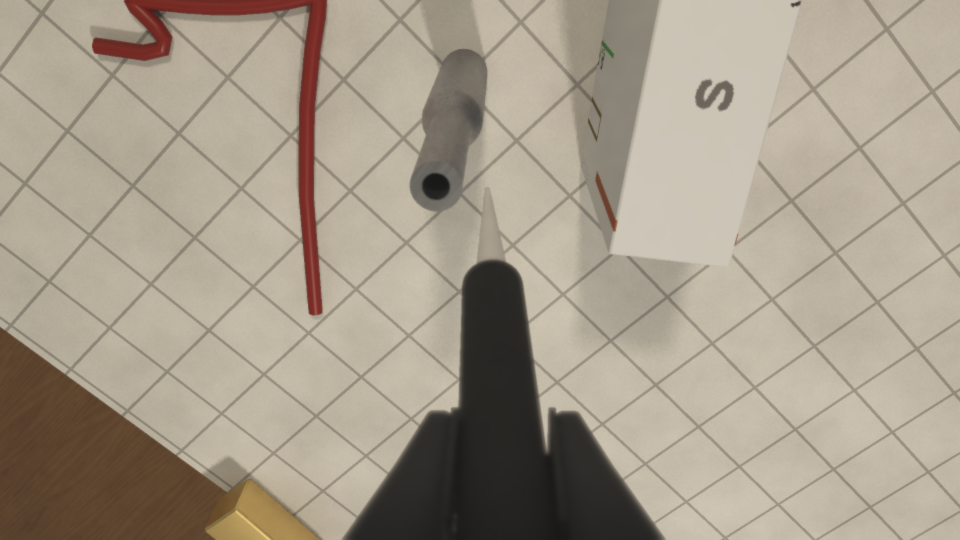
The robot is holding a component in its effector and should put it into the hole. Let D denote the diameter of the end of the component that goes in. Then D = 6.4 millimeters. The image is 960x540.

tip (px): (487, 189)
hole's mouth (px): (435, 186)
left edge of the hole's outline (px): (421, 184)
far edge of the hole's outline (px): (434, 199)
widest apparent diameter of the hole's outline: 29 px
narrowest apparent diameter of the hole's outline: 27 px
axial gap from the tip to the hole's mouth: 1.5 mm
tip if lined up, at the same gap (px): (435, 188)
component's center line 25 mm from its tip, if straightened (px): (485, 228)
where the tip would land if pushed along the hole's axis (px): (487, 187)

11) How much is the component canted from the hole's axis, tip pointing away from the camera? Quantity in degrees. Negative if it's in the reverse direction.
0

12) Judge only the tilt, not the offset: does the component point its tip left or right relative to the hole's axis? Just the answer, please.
left

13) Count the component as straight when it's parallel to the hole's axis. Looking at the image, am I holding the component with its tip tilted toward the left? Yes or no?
Yes
